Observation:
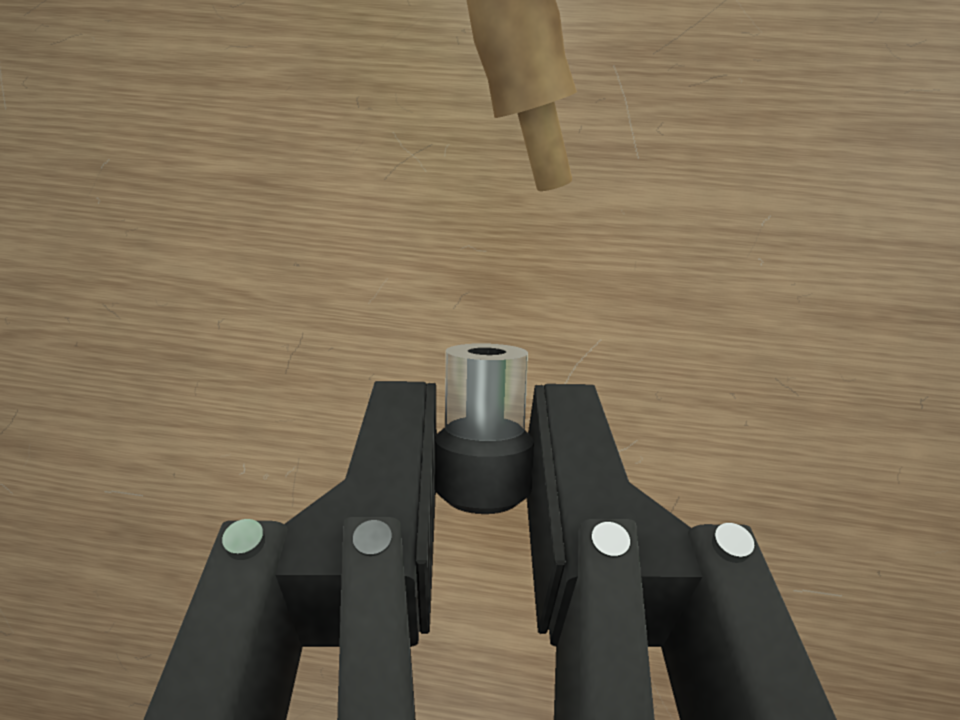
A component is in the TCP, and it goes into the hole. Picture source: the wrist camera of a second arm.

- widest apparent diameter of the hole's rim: 39 px
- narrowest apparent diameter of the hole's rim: 8 px
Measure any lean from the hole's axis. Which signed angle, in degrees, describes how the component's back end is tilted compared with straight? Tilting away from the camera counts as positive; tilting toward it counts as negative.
-13°
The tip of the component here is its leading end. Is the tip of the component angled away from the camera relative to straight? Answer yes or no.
yes
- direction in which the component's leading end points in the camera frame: [0.29, 0.87, 0.39]
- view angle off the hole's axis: 79°
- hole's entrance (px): [486, 351]
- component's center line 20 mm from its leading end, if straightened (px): [562, 33]
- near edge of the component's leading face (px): [556, 188]
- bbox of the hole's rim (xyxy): [467, 347, 506, 355]
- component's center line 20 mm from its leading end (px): [518, 35]
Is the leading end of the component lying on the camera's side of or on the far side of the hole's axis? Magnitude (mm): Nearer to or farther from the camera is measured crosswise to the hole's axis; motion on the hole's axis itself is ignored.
camera's side, 0.1 mm
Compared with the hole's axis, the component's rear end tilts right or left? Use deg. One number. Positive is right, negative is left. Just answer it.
-17
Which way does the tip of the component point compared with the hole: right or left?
Right
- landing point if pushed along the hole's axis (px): [546, 353]
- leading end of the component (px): [554, 185]
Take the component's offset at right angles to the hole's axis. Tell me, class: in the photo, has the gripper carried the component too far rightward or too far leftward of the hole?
It has carried it too far rightward.
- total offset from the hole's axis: 9.0 mm
